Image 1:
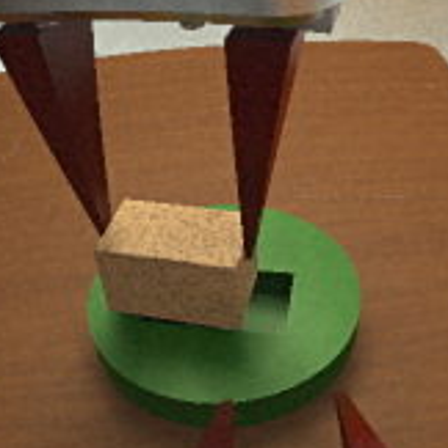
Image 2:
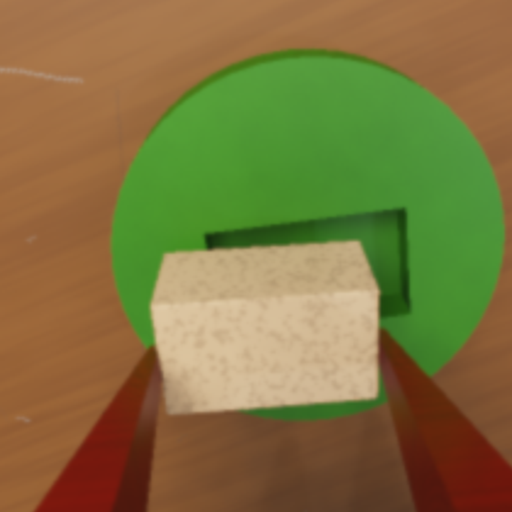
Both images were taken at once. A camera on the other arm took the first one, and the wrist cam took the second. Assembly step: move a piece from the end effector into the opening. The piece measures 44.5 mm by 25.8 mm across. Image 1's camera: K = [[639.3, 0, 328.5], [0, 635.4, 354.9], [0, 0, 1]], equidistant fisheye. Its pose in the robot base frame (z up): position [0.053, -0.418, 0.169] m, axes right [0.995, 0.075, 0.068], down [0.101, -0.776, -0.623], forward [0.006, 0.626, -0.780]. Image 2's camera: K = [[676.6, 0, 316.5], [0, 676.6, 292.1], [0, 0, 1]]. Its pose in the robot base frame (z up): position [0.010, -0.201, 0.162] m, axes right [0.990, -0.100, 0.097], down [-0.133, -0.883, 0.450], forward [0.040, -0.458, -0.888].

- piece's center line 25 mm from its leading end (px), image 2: (269, 350)
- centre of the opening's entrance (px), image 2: (311, 275)
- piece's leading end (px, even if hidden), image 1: (183, 292)
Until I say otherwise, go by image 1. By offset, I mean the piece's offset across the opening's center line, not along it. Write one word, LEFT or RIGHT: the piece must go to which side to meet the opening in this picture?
RIGHT
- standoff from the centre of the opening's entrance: 2.9 mm
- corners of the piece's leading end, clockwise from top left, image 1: (136, 259), (255, 276), (238, 329), (110, 310)
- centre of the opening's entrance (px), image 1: (219, 296)
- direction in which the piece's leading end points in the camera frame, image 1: [-0.07, 0.63, 0.77]
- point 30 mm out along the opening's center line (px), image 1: (214, 228)
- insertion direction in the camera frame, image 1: [-0.07, 0.62, 0.78]
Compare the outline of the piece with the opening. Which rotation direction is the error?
Clockwise
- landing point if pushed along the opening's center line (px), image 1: (184, 298)
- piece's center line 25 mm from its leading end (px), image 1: (176, 235)
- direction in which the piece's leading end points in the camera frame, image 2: [-0.10, -0.44, 0.89]
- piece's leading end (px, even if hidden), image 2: (266, 296)
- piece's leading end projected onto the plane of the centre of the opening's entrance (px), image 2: (265, 291)
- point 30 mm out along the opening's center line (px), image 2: (325, 339)
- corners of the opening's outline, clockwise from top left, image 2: (203, 233), (406, 207), (410, 314), (223, 340)
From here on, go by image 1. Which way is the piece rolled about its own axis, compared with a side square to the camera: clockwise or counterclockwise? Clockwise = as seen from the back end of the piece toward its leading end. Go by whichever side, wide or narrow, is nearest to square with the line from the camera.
clockwise
